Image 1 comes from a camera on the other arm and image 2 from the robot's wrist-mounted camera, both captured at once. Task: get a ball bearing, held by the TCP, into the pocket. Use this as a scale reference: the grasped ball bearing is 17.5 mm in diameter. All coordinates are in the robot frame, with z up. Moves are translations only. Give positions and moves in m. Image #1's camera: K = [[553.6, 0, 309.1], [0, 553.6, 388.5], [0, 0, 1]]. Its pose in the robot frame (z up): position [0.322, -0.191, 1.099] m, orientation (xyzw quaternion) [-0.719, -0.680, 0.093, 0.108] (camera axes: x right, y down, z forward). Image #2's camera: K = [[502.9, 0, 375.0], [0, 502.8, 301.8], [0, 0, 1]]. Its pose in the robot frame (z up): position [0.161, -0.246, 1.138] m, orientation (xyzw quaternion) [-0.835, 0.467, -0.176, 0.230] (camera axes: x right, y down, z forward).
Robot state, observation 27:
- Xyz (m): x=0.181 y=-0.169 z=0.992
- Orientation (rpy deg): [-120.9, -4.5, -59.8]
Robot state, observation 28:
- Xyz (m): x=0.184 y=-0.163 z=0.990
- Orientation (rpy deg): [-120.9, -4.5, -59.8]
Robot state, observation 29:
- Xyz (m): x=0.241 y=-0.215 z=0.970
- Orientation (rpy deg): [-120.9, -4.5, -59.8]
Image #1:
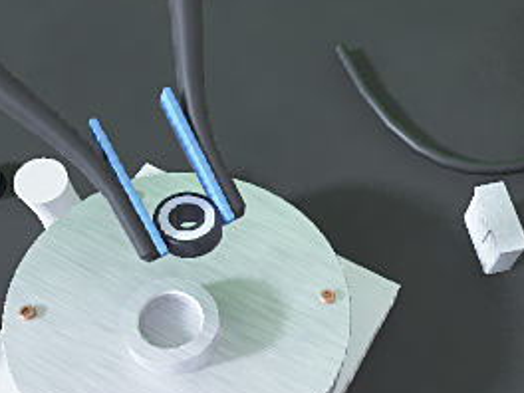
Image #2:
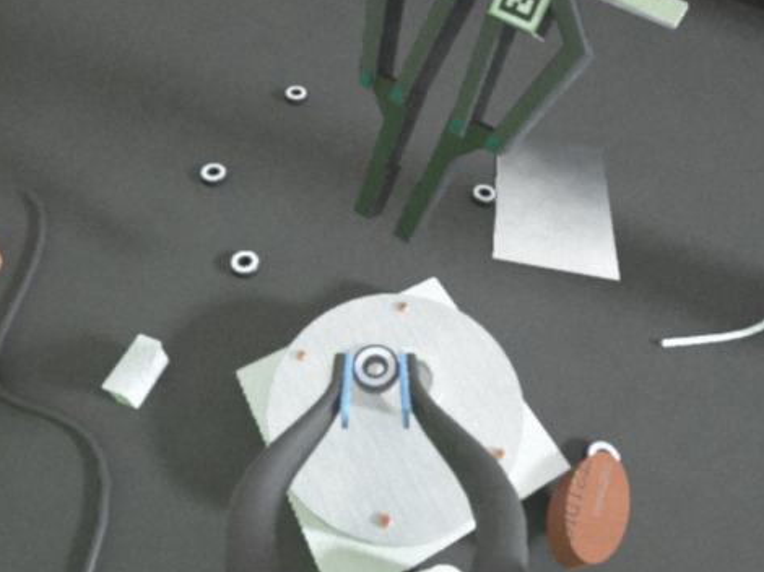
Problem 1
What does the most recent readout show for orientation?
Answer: [-120.9, -4.5, -59.8]

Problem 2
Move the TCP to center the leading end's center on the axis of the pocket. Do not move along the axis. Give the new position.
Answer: x=0.254 y=-0.224 z=0.972

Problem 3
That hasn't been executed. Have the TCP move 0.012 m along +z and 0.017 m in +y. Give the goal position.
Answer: x=0.241 y=-0.198 z=0.982
